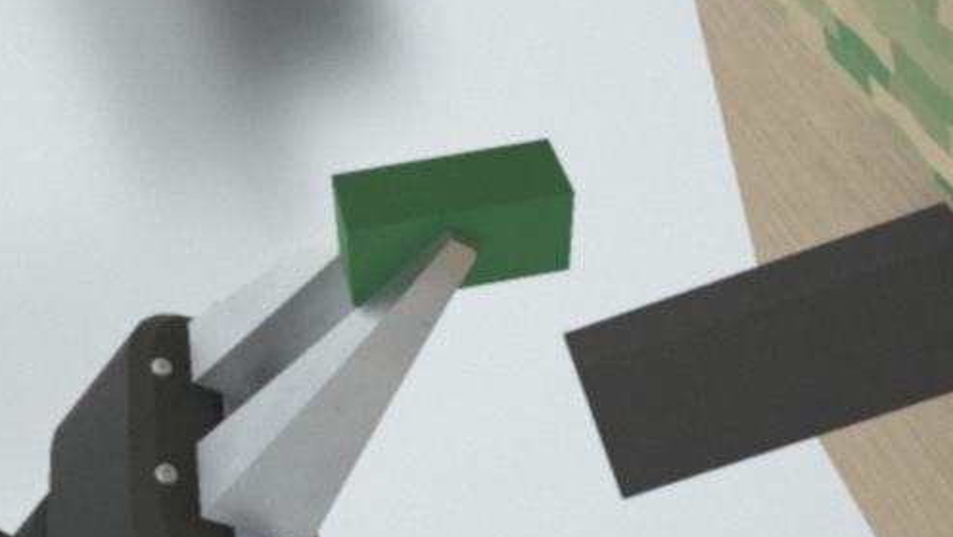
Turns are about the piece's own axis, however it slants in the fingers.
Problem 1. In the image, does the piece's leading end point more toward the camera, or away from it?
toward

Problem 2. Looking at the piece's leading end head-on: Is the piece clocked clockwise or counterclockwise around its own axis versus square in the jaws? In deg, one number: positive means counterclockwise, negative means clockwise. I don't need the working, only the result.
2

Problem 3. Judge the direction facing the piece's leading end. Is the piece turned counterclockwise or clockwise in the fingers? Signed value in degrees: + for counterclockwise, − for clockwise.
2
